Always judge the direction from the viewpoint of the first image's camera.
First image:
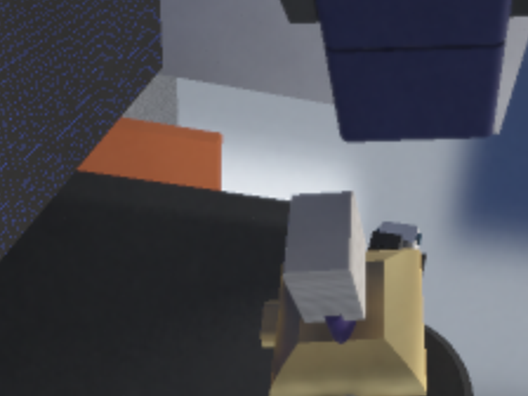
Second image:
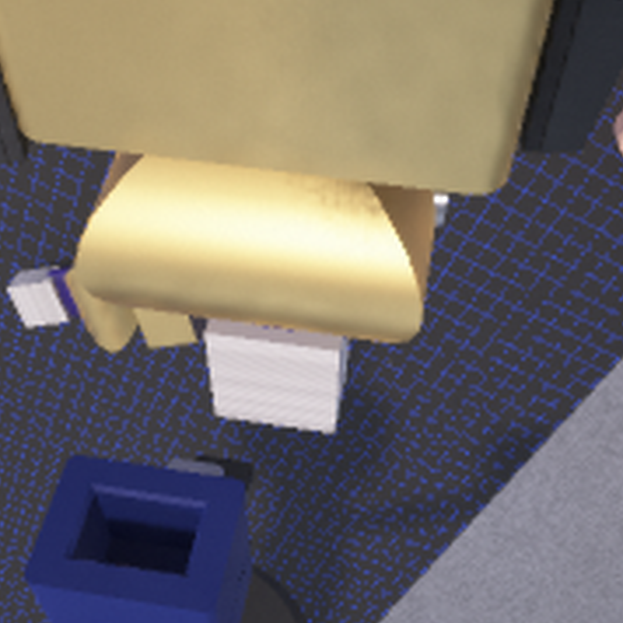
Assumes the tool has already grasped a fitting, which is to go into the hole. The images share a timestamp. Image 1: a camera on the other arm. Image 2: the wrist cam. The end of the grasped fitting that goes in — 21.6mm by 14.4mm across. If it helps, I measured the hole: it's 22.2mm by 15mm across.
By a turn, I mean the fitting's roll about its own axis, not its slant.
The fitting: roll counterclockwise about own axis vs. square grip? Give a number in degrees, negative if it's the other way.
+12.5
